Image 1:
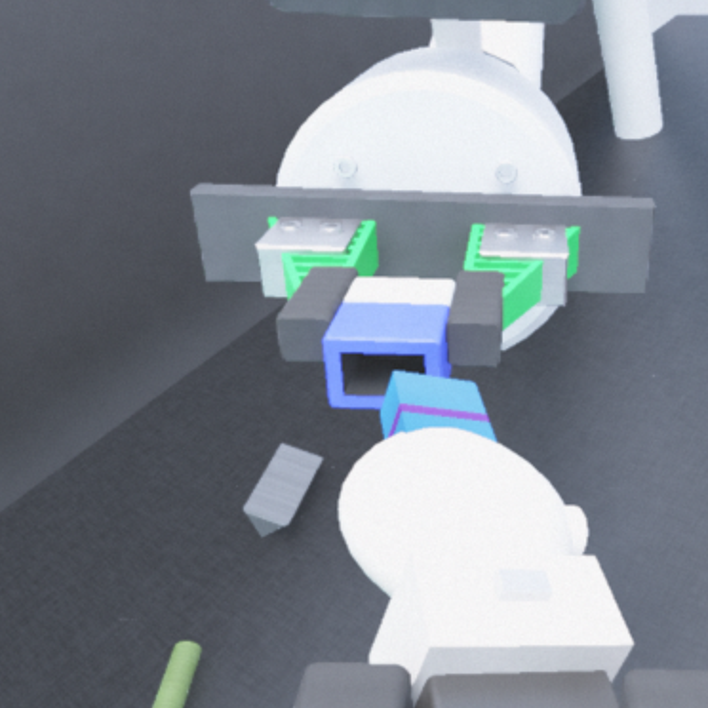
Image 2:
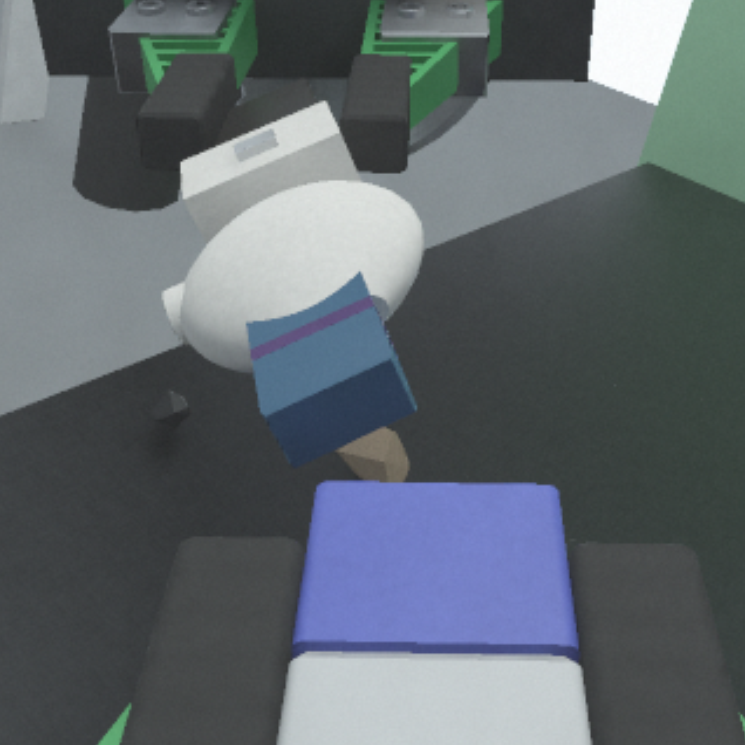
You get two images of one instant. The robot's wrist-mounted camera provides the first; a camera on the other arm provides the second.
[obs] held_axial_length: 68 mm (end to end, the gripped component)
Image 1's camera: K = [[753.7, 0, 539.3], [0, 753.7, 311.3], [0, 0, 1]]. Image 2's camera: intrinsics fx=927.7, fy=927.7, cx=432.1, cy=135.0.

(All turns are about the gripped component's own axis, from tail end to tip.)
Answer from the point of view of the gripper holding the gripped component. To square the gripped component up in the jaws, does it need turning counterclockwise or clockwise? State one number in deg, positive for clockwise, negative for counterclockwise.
-19
